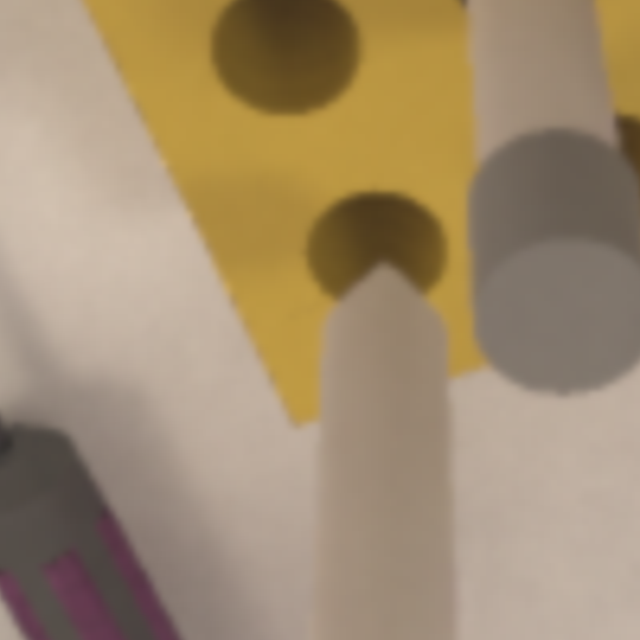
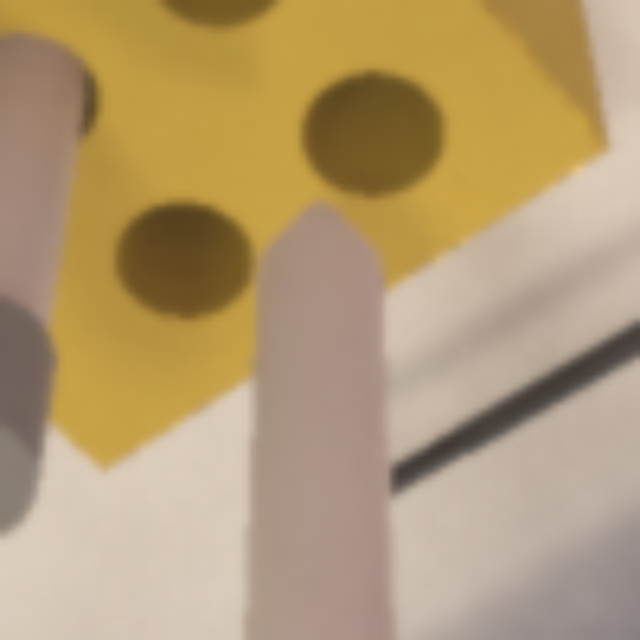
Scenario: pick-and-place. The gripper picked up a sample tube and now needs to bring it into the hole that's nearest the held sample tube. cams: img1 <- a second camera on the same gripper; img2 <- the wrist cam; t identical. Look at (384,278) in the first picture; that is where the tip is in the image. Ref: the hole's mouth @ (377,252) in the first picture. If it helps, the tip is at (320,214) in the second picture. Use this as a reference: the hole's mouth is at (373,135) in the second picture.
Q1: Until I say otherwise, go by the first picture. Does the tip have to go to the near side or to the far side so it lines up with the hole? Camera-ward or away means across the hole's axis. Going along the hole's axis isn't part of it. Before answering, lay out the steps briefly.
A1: The first picture: tip at (384,278), hole at (377,252)
The second picture: tip at (320,214), hole at (373,135)
Let g be the gap along the axis, d the offset away from the first picture's camera, and s the offset to the right in the first picture
s ≈ 0.6 mm
In the first picture it looks 1.9 mm out along the axis: 0.53 g + 0.85 d = 1.9
In the second picture it looks 5.5 mm out along the axis: 0.51 g - 0.22 d - 0.83 s = 5.5
Solving: g = 10.0 mm, d = -4.0 mm
Final answer: Far side
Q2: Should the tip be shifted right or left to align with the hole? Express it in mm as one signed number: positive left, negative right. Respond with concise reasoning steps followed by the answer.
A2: Tip at (384,278), hole at (377,252)
Gap along the axis ≈ 10.0 mm
Pushed straight in, it lands at (384,207)
Its miss has a component of 7.4 px right
Scale that way ≈ 13.21 px/mm
Offset = 7.4 / 13.21 = 0.6 mm
Final answer: +0.6
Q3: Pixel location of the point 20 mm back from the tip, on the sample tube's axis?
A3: (384,443)
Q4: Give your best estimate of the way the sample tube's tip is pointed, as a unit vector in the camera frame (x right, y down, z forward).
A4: [0.00, -0.57, 0.82]
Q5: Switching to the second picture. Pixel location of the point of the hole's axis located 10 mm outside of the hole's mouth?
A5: (375,206)
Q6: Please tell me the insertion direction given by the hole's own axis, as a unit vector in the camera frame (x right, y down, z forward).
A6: [0.00, -0.57, 0.82]
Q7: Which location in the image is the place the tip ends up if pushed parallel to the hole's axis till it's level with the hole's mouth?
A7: (320,142)
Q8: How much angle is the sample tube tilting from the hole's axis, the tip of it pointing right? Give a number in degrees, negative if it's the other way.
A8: 0
